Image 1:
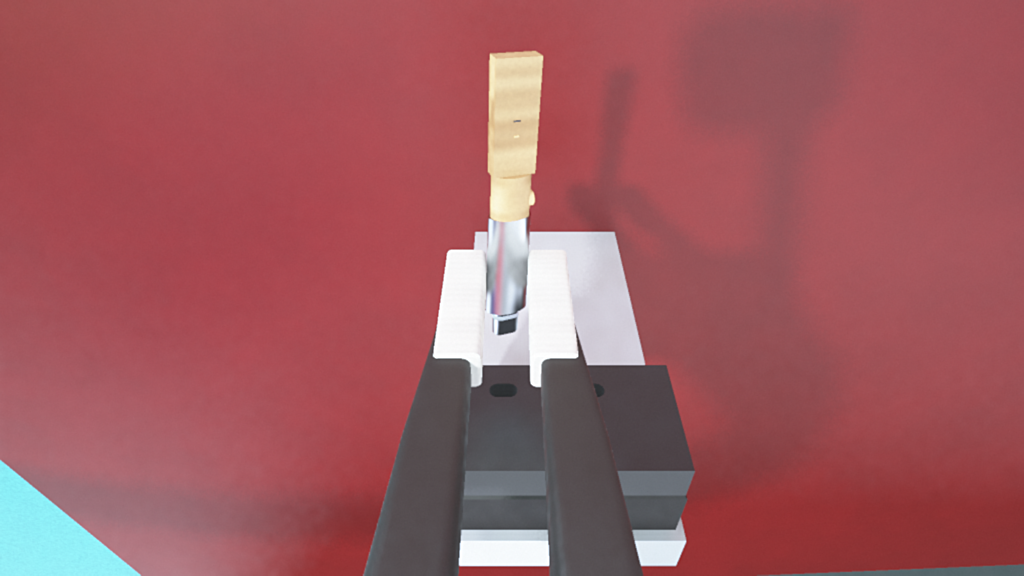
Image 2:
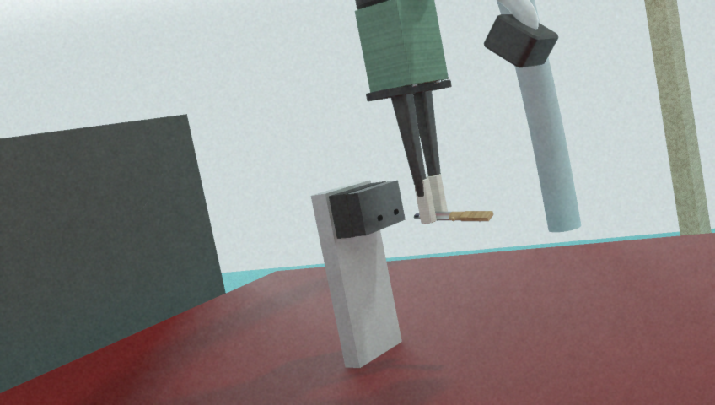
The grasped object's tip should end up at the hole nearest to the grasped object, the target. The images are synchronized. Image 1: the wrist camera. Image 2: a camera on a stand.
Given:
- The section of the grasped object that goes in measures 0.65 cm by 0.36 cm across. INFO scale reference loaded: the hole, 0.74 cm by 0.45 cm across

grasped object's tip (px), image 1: [504, 329]
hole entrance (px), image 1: [503, 390]
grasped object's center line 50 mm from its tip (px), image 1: [513, 134]
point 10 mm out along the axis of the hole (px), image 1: [502, 364]
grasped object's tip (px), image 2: [415, 215]
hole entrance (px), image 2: [396, 211]
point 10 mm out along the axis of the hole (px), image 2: [406, 210]
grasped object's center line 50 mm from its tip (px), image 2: [472, 216]
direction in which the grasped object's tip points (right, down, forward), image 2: [-0.79, 0.01, 0.62]
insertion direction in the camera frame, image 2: [-0.80, 0.09, 0.60]
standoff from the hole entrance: 17.6 mm
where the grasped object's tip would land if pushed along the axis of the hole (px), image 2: [396, 217]
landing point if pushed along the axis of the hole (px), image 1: [505, 376]
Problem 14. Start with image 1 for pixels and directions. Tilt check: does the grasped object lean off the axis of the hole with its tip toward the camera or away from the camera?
toward
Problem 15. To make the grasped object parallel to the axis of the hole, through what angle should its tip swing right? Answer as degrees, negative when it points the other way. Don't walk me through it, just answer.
2.4
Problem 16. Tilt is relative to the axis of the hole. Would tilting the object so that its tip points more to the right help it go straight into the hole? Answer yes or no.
yes
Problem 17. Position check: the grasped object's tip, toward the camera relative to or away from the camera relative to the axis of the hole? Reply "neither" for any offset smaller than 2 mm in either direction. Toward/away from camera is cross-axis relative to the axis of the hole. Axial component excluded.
away
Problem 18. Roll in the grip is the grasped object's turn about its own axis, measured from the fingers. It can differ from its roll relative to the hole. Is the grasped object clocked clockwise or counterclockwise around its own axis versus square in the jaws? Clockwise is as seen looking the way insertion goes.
counterclockwise
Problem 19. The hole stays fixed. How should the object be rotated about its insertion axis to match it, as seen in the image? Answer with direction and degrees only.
clockwise 20.8 degrees
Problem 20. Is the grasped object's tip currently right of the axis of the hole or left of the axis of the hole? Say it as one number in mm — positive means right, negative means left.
0.6
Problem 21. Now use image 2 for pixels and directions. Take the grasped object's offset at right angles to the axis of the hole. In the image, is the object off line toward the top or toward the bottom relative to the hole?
Toward the bottom
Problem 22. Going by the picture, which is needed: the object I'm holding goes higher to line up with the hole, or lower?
higher
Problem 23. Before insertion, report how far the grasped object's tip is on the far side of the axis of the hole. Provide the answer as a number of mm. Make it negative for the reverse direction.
0.2
